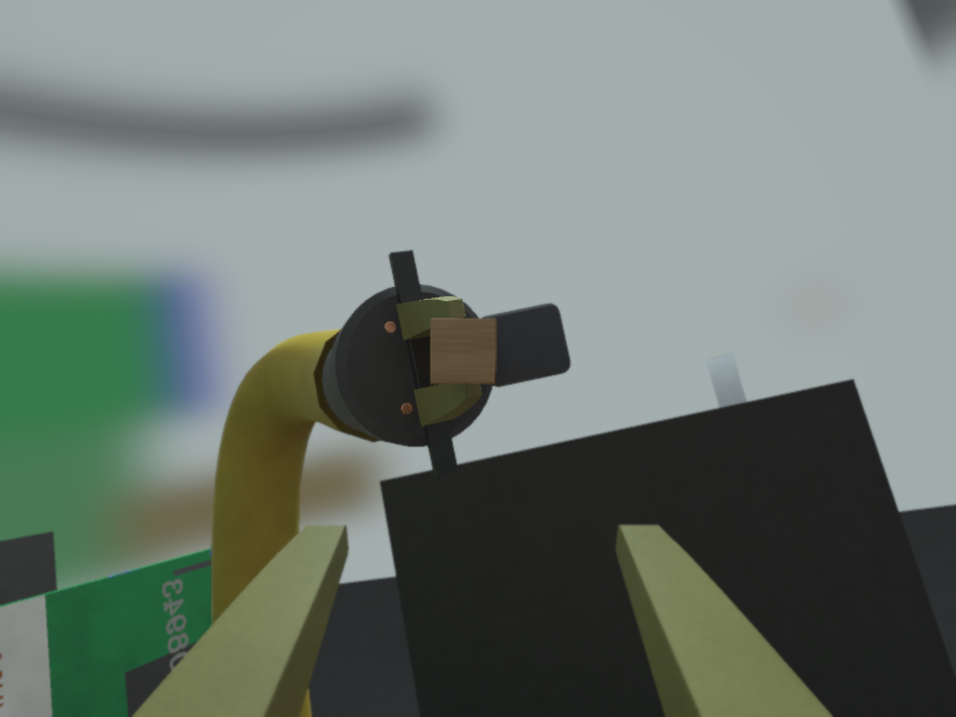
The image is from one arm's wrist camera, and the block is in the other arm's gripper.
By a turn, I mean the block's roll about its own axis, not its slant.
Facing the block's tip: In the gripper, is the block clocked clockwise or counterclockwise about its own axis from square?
Clockwise
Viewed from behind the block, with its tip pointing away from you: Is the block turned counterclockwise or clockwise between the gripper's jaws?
Counterclockwise
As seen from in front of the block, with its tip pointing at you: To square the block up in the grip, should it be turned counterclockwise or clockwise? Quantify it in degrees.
Counterclockwise, 12.1 degrees
